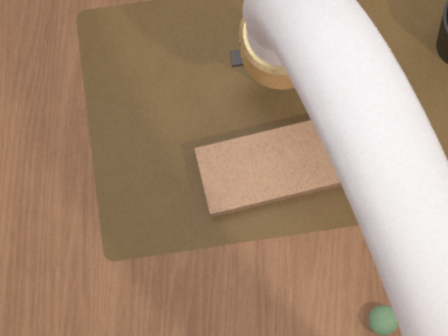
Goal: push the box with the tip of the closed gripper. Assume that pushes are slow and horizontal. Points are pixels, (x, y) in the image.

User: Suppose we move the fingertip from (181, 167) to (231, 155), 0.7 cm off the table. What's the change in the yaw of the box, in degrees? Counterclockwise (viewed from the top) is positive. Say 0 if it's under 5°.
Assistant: -10
